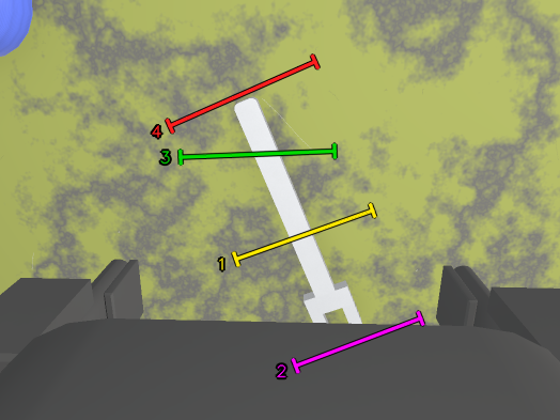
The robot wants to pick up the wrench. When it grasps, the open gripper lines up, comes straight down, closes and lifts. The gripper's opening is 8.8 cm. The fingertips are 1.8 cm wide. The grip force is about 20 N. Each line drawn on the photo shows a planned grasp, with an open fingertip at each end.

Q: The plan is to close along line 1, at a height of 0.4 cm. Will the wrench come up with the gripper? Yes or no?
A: Yes
